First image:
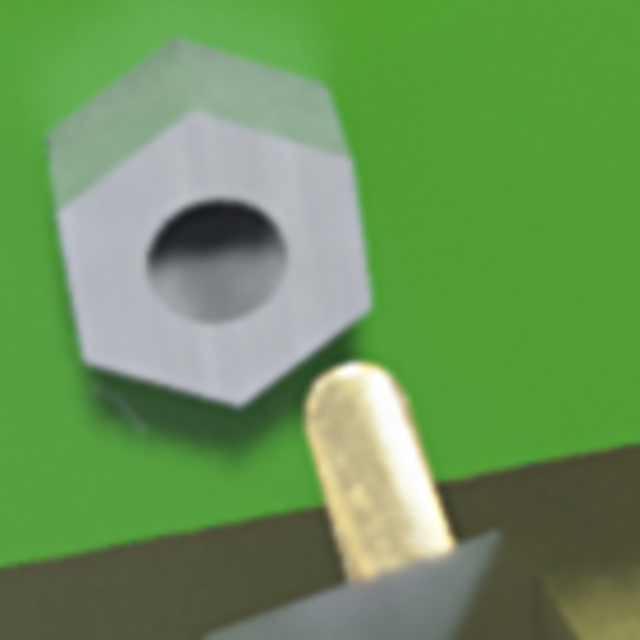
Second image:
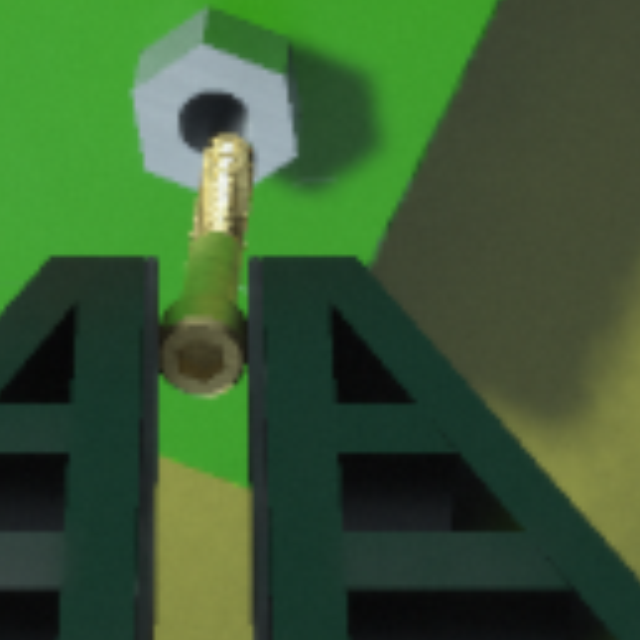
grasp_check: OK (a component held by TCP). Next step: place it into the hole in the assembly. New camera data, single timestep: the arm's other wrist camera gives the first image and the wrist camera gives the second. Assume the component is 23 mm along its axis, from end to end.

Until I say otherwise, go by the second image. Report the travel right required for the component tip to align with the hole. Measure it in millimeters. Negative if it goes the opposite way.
-1.2
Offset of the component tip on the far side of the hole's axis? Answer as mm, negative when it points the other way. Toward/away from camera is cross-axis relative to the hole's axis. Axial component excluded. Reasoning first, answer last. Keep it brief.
The second image: tip at [230, 156], hole at [214, 123]
The first image: tip at [355, 407], hole at [217, 261]
Let g be the gap along the axis, d the offset away from the second image's camera, and s the offset to the right in the second image
s ≈ 1.2 mm
In the second image it looks 1.7 mm out along the axis: 0.45 g + 0.89 d - 0.01 s = 1.7
In the first image it looks 2.9 mm across the axis (right is positive): -0.98 d + 0.18 s = 2.9
Solving: g = 9.2 mm, d = -2.7 mm
So: -2.7
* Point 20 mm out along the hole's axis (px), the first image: [301, 618]
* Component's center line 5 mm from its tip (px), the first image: [381, 498]
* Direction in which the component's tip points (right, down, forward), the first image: [-0.19, -0.39, 0.90]
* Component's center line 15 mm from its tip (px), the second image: [211, 285]
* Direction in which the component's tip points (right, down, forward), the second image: [0.08, -0.39, 0.92]
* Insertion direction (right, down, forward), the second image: [0.08, -0.39, 0.92]
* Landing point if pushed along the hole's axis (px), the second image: [240, 86]
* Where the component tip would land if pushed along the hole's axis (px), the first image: [311, 258]
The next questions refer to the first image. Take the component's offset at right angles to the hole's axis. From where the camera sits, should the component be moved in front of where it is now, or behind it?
in front
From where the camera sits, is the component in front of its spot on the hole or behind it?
behind
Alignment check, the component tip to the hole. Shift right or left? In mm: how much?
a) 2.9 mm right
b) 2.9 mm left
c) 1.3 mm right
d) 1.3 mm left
b
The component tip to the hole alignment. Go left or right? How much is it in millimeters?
2.9 mm left
